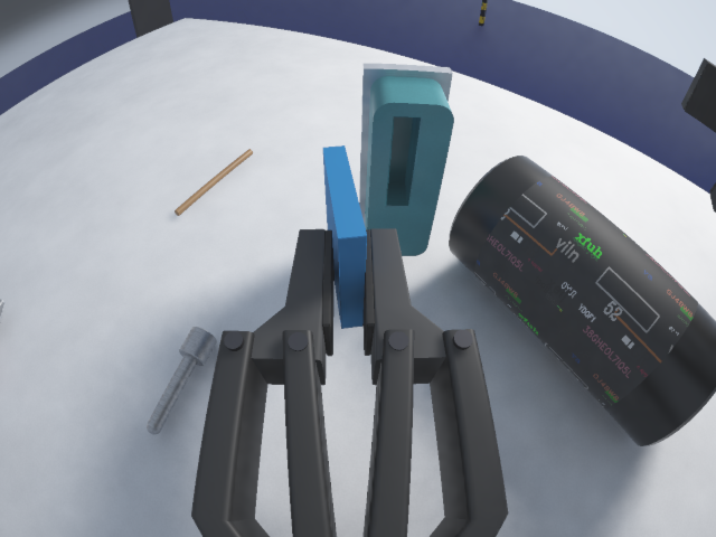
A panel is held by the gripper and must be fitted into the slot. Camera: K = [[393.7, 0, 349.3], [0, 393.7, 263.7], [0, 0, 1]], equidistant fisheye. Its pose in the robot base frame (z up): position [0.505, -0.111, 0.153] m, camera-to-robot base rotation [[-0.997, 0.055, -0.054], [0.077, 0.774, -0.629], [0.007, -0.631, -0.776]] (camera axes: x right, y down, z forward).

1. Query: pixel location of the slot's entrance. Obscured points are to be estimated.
(402, 165)
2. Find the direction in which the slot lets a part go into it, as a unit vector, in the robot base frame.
[-0.08, -1.00, 0.00]
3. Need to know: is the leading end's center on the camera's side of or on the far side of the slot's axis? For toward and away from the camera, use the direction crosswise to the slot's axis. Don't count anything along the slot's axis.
camera's side
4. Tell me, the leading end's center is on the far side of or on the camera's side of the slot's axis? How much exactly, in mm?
camera's side, 2.2 mm
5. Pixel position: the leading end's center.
(335, 195)
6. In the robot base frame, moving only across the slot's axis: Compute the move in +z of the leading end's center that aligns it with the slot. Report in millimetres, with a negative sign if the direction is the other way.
-0.1
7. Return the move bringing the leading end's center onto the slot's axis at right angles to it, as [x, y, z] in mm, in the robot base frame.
[-24.4, 1.9, -0.1]
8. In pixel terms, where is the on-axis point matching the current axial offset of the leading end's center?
(407, 196)
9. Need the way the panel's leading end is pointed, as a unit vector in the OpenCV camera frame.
[-0.14, -0.75, 0.65]
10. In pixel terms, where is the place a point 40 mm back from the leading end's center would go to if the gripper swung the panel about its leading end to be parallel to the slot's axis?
(331, 293)
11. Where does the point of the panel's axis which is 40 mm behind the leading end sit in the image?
(352, 288)
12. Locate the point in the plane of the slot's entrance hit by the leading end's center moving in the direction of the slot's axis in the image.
(336, 164)
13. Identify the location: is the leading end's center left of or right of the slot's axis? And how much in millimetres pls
left, 24.3 mm
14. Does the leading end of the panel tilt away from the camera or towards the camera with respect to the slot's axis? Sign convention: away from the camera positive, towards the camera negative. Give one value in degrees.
1
